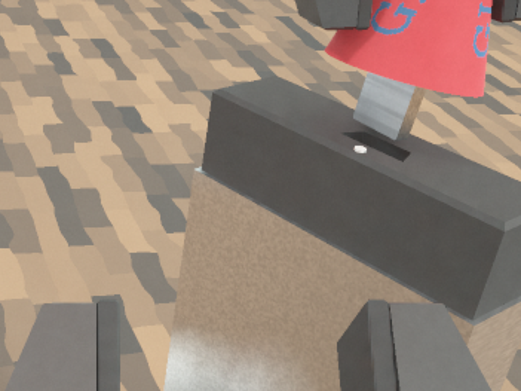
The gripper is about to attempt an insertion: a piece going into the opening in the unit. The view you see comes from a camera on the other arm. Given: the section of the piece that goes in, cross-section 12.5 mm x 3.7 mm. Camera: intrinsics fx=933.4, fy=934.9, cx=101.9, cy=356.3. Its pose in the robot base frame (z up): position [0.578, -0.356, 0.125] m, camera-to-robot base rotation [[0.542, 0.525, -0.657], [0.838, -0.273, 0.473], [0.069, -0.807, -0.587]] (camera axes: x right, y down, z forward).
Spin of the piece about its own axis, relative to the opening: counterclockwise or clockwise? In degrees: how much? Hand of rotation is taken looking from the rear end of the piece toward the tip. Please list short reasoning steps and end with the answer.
Across its tip, its midline runs from x=373, y=129 to x=389, y=131
Matched to the opening, that would run from x=375, y=130 to x=387, y=130
So it's rolled about 17° clockwise
=> clockwise, 17 degrees

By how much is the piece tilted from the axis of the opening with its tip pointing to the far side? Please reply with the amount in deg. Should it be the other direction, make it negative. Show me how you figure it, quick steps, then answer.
If it were straight, the piece would be seen about 70° from end-on
It's seen about 80° from end-on
Its rear end leans 80 - 70 = 10° to the far side, so its tip points to the near side
=> -10

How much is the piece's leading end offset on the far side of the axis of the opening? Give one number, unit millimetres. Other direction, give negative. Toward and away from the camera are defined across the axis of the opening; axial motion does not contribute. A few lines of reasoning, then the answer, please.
Tip at x=381, y=130, opening at x=378, y=144
Gap along the axis ≈ 1.5 mm
Pushed straight in, it lands at x=379, y=138
Its miss has a component of 5.8 px to the far side
Scale that way ≈ 2.15 px/mm
Offset = 5.8 / 2.15 = 2.7 mm
=> 2.7

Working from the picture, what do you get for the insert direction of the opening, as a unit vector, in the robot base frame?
[0.00, 0.00, -1.00]

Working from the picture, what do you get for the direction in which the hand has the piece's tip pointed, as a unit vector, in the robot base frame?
[0.04, -0.20, -0.98]

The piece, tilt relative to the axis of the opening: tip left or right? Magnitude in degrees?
left, 5 degrees

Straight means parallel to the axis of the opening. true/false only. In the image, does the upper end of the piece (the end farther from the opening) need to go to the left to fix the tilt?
true

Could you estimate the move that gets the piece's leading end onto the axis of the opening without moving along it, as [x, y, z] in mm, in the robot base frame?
[1.8, -2.0, 0.0]
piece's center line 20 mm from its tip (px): x=424, y=10
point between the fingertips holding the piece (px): x=419, y=20
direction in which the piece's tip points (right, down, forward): [-0.21, 0.86, 0.46]
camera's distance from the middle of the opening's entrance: 17.1 cm
